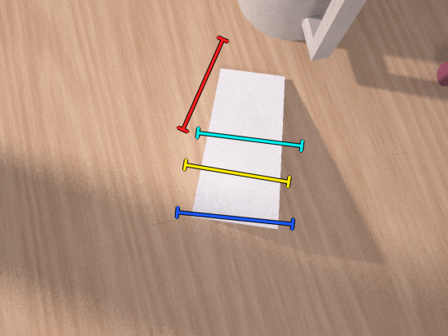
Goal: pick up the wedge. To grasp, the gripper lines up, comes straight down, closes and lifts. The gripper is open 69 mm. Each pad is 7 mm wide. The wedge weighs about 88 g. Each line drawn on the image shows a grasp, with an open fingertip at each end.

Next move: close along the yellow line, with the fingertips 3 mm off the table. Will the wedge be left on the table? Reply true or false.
false
